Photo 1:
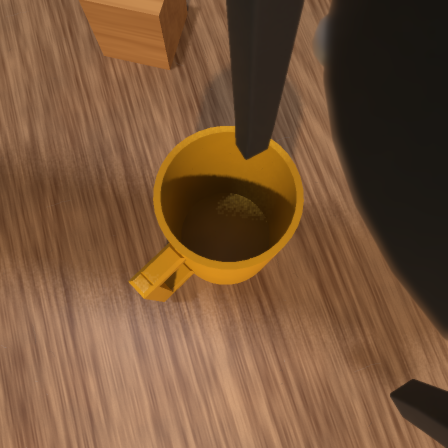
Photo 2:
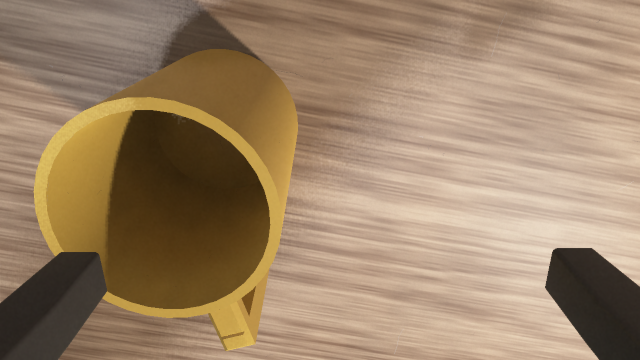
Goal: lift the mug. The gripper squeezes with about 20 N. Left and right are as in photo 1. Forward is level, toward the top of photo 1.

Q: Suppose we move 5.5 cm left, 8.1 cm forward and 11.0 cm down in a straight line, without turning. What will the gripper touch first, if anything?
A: The mug
